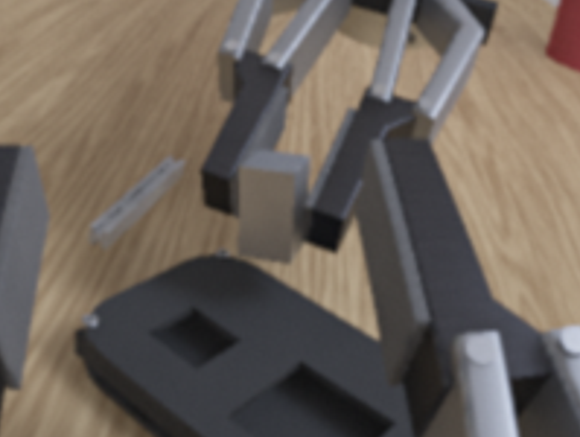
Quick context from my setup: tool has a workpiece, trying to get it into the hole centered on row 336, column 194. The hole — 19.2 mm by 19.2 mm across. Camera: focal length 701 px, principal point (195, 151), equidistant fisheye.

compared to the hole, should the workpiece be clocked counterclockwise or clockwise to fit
clockwise
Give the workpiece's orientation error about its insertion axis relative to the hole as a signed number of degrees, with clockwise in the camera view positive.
-18°
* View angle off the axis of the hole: 49 degrees
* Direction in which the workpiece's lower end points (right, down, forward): [0.01, 0.95, 0.30]
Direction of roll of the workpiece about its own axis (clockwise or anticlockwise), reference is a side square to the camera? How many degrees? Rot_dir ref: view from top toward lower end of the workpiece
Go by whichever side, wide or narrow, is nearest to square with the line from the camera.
Clockwise, 17 degrees
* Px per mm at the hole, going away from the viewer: 2.3
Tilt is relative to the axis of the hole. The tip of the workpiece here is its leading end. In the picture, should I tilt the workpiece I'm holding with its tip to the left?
Yes
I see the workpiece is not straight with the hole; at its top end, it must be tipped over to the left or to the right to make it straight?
It must be tipped to the right.
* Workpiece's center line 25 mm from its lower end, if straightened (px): (290, 176)
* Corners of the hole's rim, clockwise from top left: (146, 331), (193, 306), (241, 340), (196, 369)
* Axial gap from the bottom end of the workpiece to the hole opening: 18.6 mm
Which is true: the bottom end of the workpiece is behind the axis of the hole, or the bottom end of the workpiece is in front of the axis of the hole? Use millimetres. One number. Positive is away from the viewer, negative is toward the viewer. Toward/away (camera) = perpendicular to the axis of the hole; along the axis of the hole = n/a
24.5
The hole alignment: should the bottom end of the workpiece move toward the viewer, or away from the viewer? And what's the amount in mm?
Toward, 24.5 mm
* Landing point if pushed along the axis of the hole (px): (260, 298)
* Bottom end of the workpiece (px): (272, 249)
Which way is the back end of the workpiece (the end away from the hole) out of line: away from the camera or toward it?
Away from the camera
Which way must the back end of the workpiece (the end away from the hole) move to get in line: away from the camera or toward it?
Toward it
